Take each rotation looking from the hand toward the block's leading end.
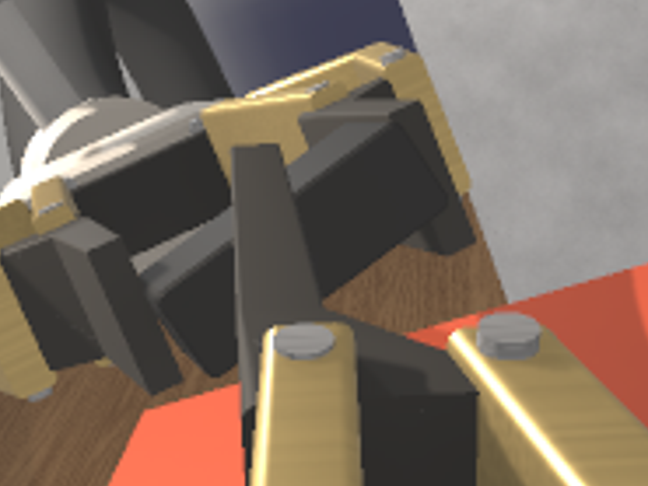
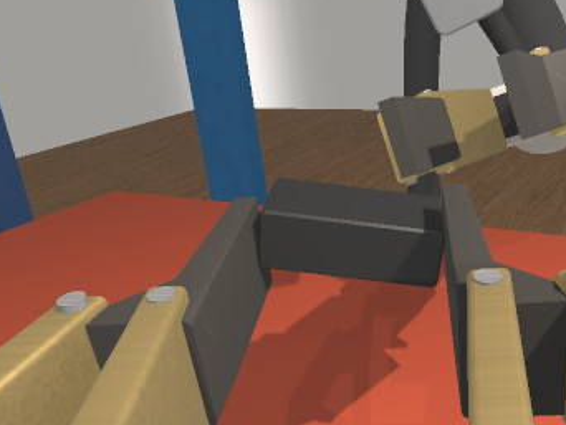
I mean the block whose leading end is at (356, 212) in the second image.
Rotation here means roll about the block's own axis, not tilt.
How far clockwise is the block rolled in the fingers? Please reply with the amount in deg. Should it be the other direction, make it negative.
+11.6
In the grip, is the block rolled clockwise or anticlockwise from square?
Clockwise
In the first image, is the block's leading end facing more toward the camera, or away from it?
Toward
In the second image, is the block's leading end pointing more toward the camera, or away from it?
Away
